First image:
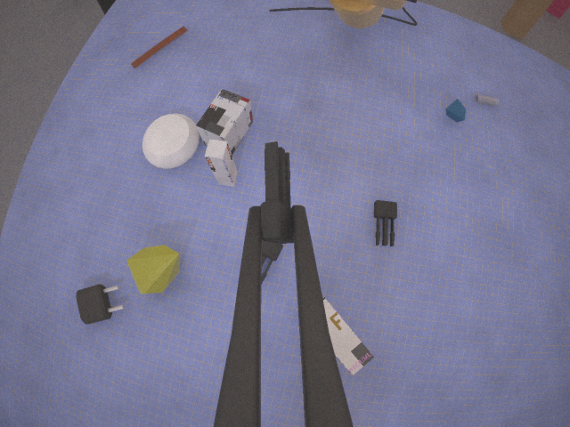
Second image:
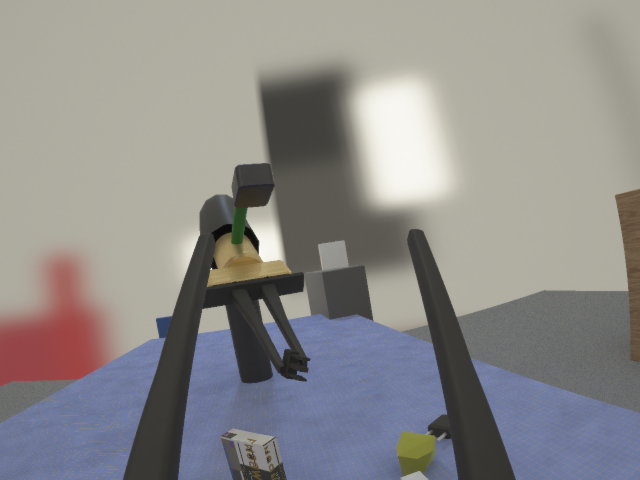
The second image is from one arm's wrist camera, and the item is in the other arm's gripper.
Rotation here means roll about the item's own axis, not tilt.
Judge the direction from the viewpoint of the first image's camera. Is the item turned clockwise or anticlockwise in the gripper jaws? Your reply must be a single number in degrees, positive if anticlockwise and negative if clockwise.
22

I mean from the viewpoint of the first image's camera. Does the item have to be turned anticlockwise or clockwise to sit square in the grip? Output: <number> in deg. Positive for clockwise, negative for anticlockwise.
22

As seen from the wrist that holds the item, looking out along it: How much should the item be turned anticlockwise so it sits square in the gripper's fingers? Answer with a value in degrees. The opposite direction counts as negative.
-22
